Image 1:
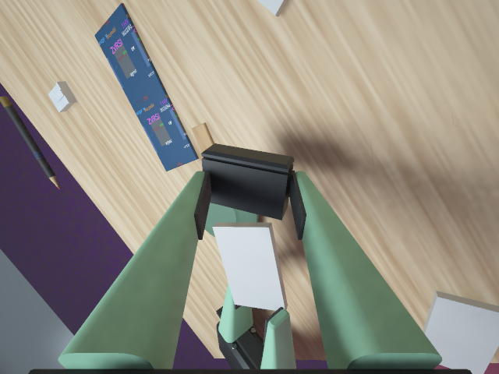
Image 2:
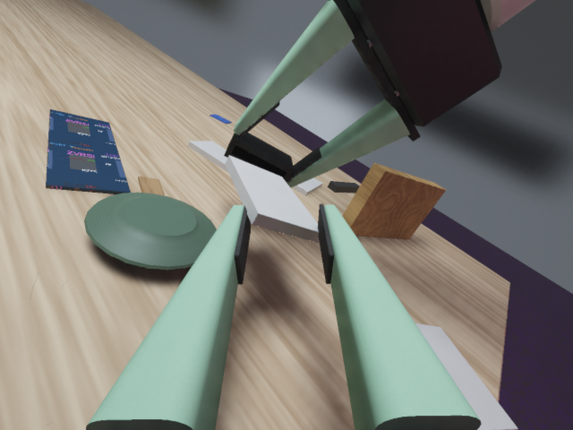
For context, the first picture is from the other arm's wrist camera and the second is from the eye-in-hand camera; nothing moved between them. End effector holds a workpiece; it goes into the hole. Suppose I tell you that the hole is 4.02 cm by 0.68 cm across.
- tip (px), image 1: (241, 224)
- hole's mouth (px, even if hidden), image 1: (245, 203)
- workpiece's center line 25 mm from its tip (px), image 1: (248, 257)
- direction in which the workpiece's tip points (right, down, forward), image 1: [-0.20, -0.92, -0.33]
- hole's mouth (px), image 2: (259, 163)
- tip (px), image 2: (254, 170)
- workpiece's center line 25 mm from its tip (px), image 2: (265, 188)
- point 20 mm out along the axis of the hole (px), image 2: (258, 174)
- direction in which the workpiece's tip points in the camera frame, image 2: [-0.34, -0.53, 0.77]
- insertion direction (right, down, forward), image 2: [-0.06, -0.51, 0.86]
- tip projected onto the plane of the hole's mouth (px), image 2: (255, 161)
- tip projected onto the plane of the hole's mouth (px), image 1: (241, 202)

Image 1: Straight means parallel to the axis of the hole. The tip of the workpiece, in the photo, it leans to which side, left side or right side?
left

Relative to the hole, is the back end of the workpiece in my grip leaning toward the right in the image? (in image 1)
Yes

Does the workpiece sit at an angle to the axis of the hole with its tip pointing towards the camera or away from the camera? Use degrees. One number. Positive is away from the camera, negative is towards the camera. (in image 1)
10.8

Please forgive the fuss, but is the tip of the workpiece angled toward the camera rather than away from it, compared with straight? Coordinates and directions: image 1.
No

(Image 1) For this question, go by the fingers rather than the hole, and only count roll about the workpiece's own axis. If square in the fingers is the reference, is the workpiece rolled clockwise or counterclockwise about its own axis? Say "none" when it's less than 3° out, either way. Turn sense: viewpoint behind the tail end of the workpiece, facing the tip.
clockwise

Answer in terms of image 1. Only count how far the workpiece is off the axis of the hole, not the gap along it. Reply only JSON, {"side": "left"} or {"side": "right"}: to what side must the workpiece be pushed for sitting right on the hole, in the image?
{"side": "right"}

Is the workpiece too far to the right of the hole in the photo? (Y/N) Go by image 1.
N
